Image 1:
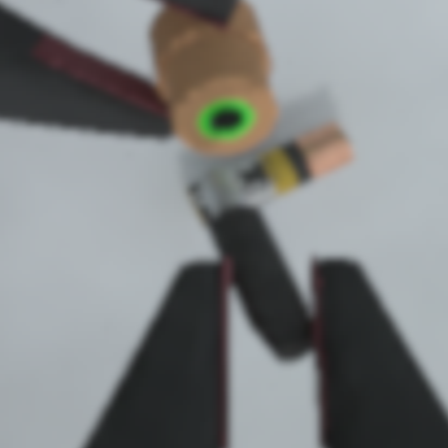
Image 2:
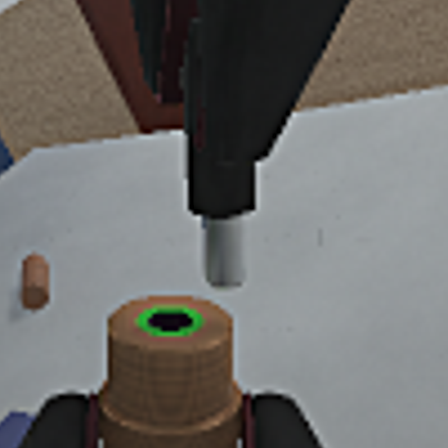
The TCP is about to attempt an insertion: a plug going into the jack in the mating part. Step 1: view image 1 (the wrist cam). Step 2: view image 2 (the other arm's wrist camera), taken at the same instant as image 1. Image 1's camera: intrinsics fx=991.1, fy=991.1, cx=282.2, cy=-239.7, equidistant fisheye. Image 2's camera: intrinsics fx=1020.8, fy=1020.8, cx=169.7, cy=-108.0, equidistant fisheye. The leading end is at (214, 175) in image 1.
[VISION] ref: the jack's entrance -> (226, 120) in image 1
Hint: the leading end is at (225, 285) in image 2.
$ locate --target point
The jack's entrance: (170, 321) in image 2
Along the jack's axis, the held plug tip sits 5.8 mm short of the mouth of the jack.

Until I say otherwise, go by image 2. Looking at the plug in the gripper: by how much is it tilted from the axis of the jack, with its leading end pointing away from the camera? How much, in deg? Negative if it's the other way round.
-8
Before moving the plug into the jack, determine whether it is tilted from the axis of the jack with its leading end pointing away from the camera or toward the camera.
Toward
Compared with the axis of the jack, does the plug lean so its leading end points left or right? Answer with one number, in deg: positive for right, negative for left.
3
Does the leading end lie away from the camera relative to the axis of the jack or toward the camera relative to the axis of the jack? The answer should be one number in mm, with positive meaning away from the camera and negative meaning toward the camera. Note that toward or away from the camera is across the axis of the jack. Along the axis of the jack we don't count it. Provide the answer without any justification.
-0.2
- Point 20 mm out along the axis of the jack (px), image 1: (250, 209)
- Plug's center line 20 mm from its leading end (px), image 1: (255, 265)
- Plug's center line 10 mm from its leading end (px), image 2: (222, 215)
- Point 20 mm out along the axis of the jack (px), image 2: (170, 188)
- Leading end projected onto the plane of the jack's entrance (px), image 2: (224, 322)
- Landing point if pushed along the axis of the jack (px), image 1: (208, 151)
